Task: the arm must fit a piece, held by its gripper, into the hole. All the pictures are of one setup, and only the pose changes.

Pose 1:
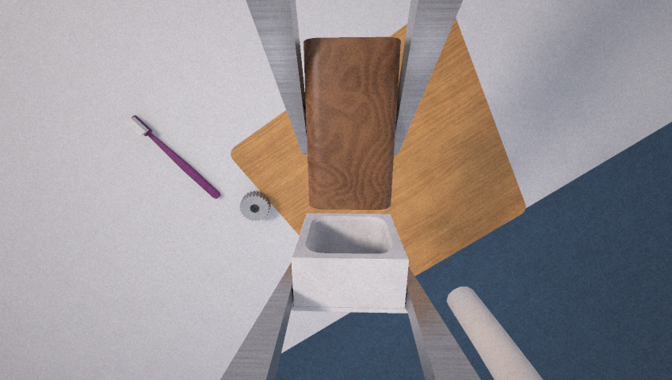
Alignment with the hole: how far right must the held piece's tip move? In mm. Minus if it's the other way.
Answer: 0.0
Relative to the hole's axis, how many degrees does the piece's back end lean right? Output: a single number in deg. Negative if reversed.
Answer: 0
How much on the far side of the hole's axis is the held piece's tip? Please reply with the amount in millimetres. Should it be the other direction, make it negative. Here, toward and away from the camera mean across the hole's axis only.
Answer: 0.0
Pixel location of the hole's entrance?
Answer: x=348, y=232
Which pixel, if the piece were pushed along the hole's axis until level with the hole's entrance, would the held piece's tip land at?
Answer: x=348, y=232
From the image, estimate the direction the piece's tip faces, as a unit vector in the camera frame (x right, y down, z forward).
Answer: [0.00, 0.95, 0.31]

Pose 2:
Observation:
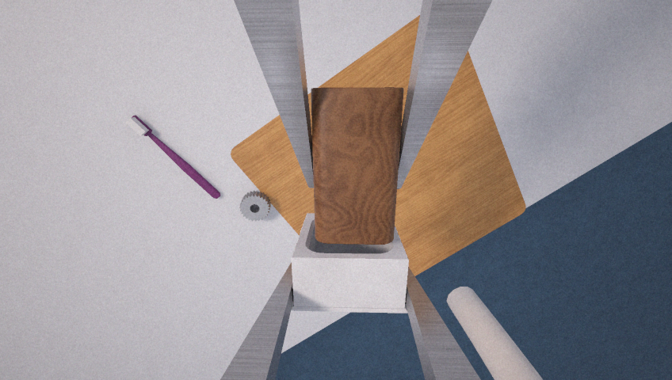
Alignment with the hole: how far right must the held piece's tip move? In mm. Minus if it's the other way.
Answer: -2.9
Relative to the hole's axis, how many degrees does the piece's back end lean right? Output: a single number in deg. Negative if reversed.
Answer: 0
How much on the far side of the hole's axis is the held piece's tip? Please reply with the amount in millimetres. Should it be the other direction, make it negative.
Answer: 0.3
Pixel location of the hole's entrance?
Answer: x=348, y=232
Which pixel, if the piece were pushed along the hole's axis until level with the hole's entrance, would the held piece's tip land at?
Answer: x=353, y=232
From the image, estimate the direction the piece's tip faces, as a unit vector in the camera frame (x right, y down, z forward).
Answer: [0.00, 0.95, 0.31]

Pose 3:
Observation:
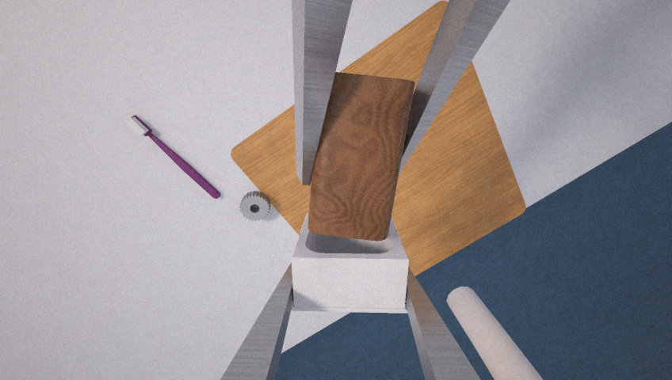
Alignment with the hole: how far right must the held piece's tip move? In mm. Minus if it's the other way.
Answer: 1.0
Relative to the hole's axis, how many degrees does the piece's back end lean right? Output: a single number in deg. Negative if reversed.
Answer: 6
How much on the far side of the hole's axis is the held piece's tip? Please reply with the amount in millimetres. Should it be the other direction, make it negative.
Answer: -2.6
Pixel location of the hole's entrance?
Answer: x=348, y=232
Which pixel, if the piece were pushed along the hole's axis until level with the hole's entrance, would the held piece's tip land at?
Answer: x=347, y=234
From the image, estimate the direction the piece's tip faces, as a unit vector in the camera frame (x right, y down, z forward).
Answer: [-0.10, 0.95, 0.30]

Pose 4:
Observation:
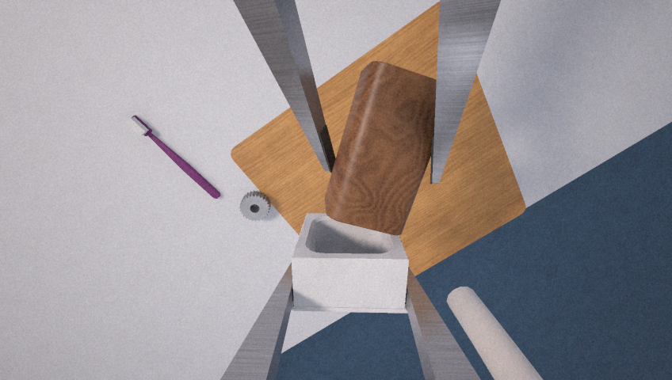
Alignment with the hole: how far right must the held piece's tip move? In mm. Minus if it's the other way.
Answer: -6.8
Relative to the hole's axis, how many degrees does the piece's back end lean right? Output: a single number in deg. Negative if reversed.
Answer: 16
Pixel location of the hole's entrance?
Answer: x=348, y=232
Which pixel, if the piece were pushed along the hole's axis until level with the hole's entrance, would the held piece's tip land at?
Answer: x=359, y=232
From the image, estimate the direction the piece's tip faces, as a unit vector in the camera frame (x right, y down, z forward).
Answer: [-0.28, 0.93, 0.24]

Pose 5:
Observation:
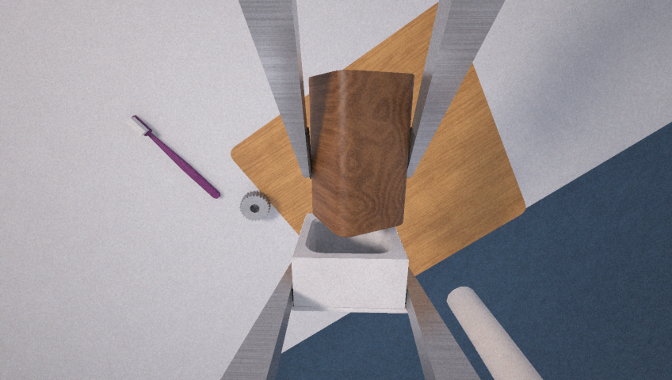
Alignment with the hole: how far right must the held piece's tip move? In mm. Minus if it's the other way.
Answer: -4.4
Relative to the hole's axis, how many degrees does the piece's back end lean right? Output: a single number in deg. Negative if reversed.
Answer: 0
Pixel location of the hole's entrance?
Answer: x=348, y=232
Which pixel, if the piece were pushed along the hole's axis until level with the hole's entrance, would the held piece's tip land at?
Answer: x=355, y=232
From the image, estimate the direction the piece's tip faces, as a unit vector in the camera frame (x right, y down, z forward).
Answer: [0.00, 0.96, 0.30]

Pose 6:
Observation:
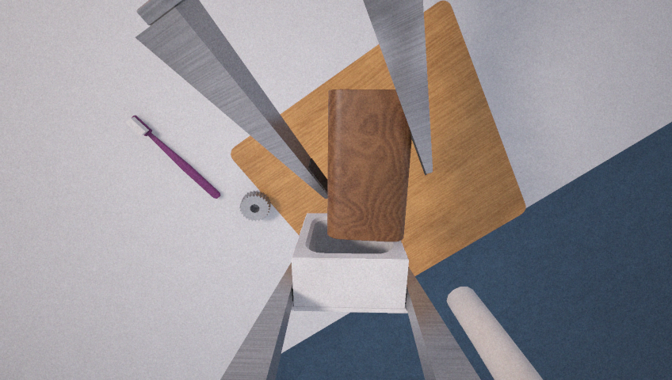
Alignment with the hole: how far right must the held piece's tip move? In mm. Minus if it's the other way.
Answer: -10.0
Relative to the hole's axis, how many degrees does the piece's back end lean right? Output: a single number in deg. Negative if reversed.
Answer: 1
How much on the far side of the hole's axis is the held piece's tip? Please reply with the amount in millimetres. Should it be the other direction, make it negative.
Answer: 5.6
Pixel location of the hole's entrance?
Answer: x=348, y=232
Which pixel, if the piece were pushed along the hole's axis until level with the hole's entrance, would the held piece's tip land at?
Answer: x=364, y=228
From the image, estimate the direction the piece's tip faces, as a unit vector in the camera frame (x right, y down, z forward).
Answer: [-0.01, 0.97, 0.25]

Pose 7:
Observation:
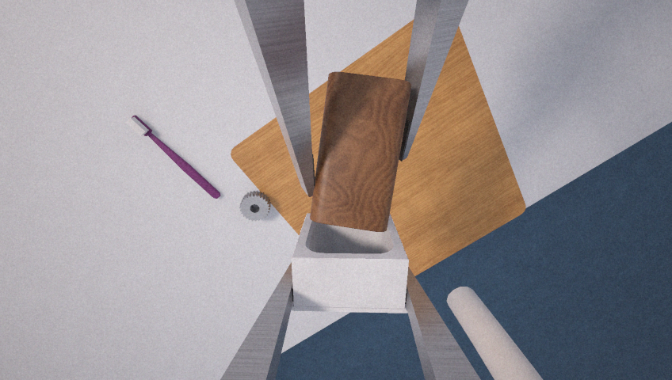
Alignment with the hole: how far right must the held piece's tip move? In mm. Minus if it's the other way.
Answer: 0.3
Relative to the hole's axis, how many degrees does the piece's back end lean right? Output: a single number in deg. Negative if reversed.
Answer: 8
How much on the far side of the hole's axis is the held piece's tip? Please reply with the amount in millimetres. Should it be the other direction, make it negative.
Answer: 2.9
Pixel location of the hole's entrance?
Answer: x=348, y=232
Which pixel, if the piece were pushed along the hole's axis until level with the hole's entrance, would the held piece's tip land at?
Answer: x=348, y=230
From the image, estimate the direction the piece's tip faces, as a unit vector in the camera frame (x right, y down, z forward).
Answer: [-0.14, 0.98, 0.13]

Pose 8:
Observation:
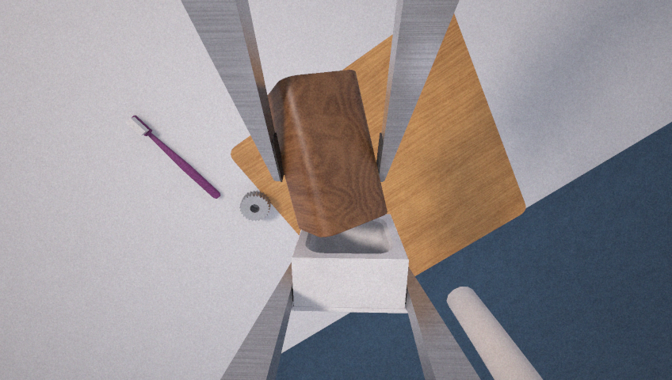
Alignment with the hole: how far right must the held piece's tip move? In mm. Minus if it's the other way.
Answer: 4.7
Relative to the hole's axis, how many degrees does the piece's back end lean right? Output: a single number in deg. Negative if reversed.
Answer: -14
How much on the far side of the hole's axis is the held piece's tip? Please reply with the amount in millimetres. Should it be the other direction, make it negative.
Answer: -2.7
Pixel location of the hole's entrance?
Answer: x=348, y=232
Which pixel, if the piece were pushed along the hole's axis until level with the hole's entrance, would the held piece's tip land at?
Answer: x=341, y=234
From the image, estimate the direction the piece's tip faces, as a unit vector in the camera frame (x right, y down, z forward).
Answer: [0.24, 0.96, 0.13]
